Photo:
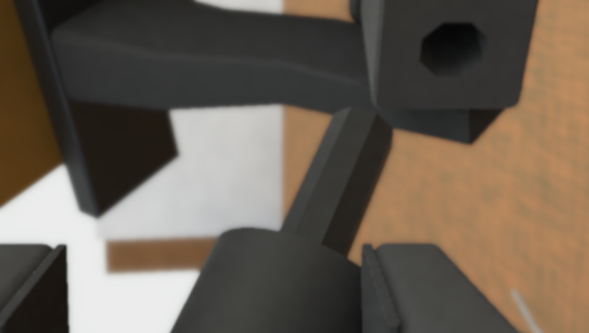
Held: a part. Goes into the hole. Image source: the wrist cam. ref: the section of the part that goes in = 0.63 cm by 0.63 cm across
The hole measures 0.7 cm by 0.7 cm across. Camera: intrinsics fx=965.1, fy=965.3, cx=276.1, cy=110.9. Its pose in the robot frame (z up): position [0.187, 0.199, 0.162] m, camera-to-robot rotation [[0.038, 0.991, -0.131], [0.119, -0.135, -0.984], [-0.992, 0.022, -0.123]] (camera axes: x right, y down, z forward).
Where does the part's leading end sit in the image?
(363, 128)
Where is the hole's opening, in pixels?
(453, 50)
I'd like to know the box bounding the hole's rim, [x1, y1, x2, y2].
[419, 22, 487, 77]
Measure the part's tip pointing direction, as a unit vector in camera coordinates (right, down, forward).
[0.37, -0.73, 0.57]
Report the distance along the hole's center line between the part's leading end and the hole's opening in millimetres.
10.0 mm
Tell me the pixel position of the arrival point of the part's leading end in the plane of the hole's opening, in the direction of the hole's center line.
(357, 70)
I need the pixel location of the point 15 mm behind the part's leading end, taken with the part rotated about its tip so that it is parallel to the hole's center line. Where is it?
(376, 236)
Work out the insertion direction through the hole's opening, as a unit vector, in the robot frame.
[-0.71, -0.69, -0.11]
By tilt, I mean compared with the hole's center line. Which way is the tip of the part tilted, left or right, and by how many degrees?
Right, 24.4 degrees
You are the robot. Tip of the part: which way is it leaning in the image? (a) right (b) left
a
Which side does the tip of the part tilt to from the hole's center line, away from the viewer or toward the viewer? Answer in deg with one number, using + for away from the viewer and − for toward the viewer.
-8.3
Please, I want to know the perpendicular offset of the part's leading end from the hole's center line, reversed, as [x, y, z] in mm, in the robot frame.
[-1.4, 3.0, -9.9]
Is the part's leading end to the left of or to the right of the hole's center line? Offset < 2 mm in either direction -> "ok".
left
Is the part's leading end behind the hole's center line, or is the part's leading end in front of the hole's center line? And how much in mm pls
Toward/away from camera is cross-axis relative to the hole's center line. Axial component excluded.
0.2 mm behind
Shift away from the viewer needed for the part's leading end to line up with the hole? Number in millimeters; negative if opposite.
-0.2
